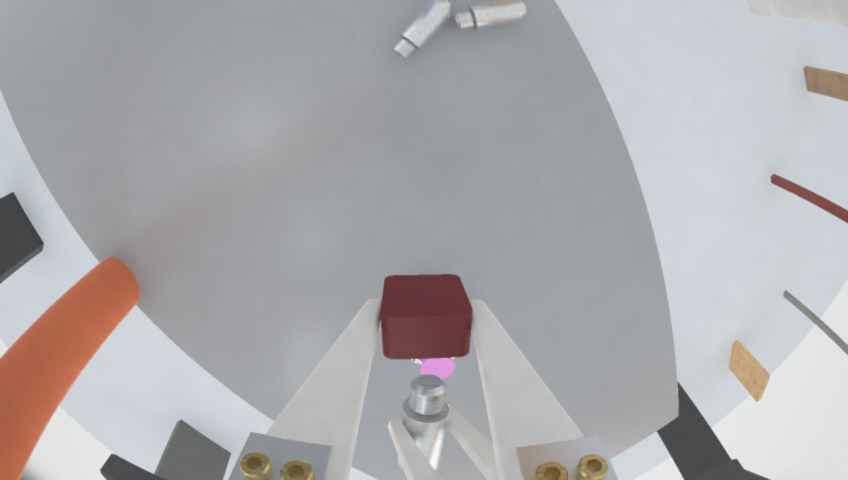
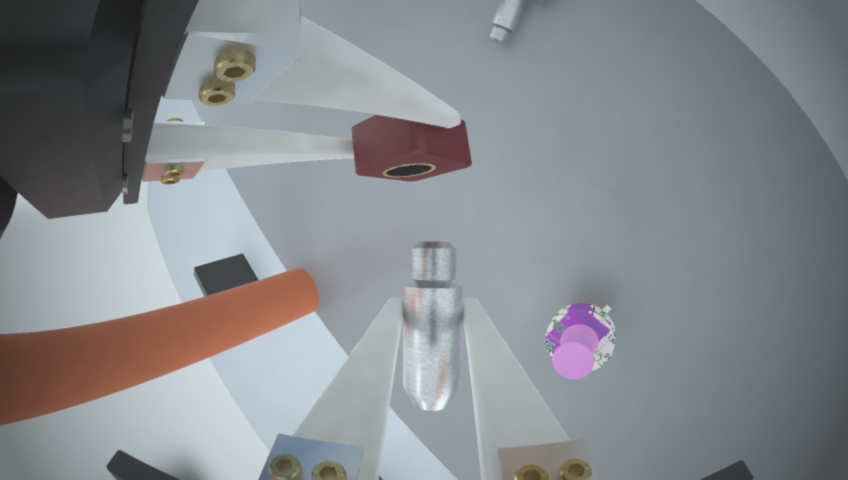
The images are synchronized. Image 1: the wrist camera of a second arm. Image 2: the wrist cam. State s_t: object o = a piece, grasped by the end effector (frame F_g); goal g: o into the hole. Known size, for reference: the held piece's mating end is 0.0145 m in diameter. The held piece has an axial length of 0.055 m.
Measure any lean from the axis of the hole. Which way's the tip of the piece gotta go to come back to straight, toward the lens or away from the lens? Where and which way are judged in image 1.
Toward
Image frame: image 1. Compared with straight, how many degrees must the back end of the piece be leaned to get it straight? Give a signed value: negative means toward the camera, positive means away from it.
+6°
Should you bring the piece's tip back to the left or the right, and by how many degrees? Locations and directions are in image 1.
The left, 6°
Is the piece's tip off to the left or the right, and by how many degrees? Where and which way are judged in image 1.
The right, 6°
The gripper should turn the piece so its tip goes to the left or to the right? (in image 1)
So the tip goes to the left.
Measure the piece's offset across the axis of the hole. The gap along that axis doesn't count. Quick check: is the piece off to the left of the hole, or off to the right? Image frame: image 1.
It's off to the right.
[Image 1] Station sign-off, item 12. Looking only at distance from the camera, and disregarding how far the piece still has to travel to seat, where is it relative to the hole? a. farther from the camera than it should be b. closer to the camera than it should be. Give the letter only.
a
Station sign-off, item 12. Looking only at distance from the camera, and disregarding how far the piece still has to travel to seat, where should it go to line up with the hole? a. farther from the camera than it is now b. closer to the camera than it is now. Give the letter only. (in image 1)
b
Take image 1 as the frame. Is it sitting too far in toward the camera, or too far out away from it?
Too far out away from it
